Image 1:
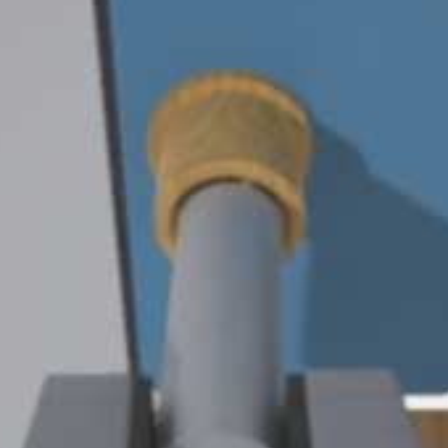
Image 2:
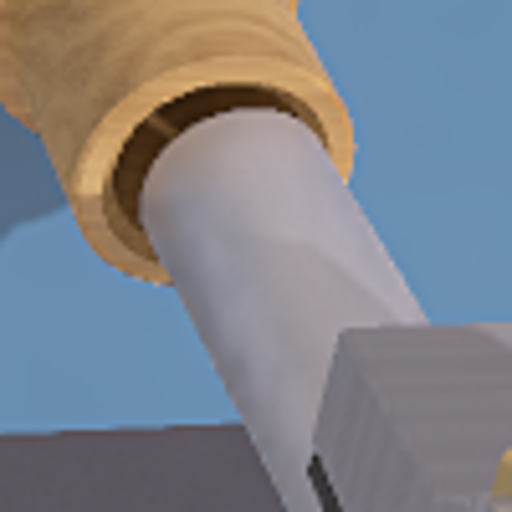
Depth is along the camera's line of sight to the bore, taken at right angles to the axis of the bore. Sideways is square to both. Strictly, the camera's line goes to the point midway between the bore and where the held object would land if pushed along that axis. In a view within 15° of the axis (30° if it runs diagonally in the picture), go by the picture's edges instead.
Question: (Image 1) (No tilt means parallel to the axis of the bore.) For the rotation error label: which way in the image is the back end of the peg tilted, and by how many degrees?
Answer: Left, 2°
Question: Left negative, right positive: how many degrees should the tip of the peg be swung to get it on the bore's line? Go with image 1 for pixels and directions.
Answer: -2°
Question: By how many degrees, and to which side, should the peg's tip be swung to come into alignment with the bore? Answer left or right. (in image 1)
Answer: 2 degrees, left
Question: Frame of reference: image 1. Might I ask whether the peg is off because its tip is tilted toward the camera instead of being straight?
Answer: No
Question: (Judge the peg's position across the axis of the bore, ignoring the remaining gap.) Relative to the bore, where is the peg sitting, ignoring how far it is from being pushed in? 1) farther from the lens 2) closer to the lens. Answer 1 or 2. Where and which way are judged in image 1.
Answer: 2
